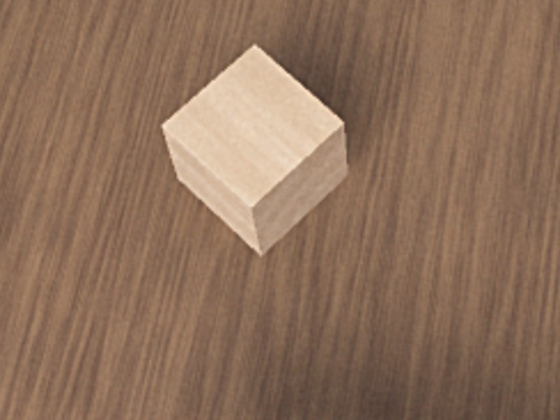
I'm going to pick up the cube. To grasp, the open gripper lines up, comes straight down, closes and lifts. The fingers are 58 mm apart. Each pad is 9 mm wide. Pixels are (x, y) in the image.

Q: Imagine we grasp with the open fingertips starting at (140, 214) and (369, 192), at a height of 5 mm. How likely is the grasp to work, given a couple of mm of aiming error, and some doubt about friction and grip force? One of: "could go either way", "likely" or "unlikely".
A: could go either way
